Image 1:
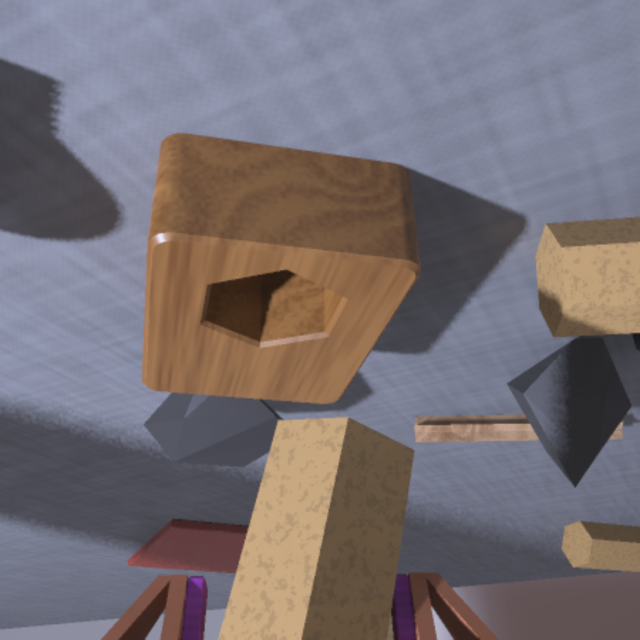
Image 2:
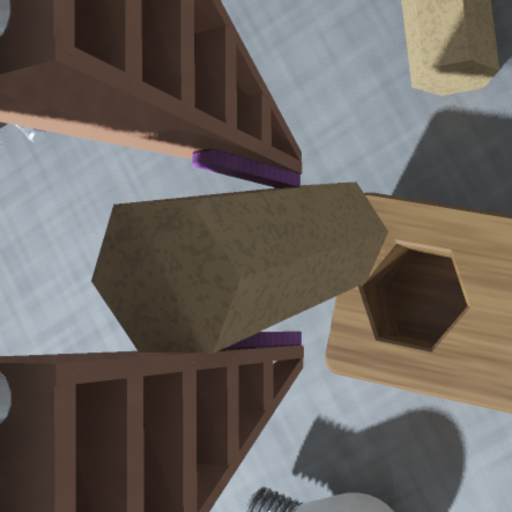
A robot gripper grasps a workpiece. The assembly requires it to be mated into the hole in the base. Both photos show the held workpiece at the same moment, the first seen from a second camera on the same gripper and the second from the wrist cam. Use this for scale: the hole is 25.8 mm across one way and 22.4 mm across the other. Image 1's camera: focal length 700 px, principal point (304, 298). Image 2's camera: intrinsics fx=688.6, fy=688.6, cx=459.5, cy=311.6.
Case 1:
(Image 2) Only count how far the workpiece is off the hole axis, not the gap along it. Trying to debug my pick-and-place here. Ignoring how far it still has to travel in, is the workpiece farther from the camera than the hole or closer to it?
Farther

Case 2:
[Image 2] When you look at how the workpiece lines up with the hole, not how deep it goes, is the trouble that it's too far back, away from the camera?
Yes

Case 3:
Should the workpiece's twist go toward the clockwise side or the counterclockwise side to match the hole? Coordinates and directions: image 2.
clockwise

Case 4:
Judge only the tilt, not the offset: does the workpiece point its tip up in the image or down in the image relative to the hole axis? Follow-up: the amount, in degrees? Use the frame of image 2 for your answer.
up, 14°

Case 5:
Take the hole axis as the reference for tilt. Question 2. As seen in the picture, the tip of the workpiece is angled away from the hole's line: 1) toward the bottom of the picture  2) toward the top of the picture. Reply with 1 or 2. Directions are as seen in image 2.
2

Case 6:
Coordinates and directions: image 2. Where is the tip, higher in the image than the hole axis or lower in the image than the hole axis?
higher

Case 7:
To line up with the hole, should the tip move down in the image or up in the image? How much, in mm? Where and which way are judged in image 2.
down, 8.6 mm
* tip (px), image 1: (343, 451)
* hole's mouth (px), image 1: (272, 312)
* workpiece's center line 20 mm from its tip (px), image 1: (313, 593)
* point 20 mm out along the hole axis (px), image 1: (270, 419)
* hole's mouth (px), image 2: (413, 295)
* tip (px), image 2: (334, 233)
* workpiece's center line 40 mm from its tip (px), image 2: (210, 267)
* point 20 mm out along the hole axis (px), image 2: (387, 291)
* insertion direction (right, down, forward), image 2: [0.20, 0.01, 0.98]
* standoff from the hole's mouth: 28.0 mm
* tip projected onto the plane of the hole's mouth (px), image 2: (380, 248)
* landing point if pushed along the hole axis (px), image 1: (336, 288)

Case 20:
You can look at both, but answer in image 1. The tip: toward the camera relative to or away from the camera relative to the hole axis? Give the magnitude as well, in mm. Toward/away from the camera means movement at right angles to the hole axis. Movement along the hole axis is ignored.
toward, 7.8 mm

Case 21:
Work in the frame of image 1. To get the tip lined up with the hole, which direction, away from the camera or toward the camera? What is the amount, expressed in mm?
away, 7.8 mm
